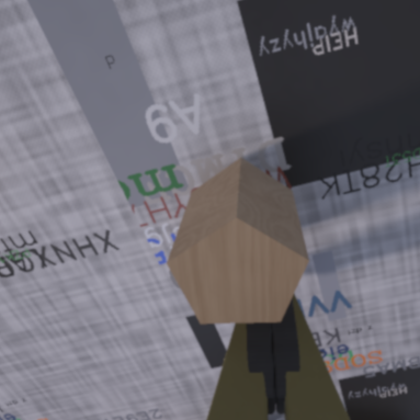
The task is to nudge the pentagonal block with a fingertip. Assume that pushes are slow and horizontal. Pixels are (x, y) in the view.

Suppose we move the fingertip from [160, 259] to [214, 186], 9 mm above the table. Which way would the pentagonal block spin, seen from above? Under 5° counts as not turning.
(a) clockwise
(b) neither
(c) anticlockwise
a
